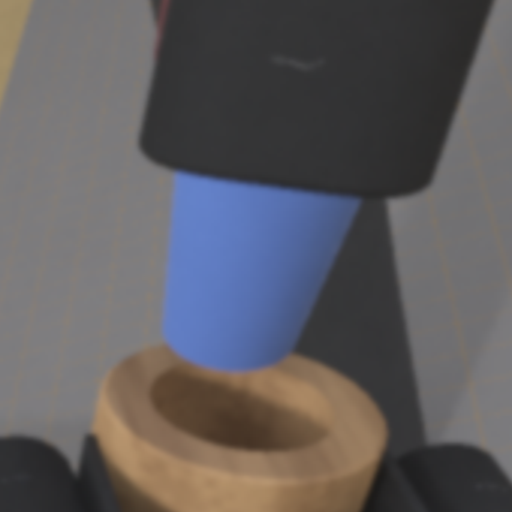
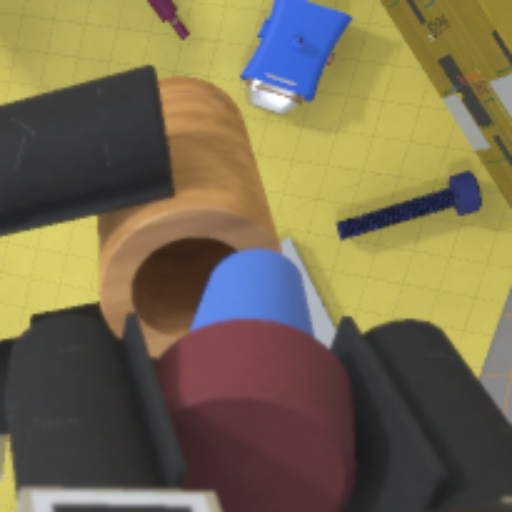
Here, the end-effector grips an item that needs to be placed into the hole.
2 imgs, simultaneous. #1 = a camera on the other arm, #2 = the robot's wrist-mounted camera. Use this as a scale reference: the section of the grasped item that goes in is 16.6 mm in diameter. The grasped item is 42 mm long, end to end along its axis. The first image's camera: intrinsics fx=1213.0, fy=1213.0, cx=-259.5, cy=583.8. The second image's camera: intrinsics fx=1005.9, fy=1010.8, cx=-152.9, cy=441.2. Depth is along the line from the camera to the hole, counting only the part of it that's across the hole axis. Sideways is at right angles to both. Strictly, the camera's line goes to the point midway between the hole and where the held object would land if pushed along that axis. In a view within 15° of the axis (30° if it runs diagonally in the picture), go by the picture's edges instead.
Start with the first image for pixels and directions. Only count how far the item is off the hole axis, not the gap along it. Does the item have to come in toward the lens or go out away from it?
in
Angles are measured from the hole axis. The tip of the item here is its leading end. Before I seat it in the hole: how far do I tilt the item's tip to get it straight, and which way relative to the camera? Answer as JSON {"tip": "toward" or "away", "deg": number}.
{"tip": "toward", "deg": 9}
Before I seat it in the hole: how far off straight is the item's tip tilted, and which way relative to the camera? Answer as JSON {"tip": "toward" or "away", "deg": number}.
{"tip": "away", "deg": 9}
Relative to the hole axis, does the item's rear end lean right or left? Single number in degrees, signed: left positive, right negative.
0
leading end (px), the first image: (228, 332)
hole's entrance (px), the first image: (240, 403)
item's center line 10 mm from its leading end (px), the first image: (251, 244)
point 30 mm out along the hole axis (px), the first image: (334, 78)
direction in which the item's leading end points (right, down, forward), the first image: [0.08, 0.67, 0.74]
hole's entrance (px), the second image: (190, 289)
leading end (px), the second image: (255, 289)
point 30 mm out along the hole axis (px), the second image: (209, 416)
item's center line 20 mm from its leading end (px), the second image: (247, 367)
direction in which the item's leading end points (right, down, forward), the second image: [0.34, -0.60, 0.72]
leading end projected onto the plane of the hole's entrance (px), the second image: (252, 277)
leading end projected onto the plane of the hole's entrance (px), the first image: (220, 360)
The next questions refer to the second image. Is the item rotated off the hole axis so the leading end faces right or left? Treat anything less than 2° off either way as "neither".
right
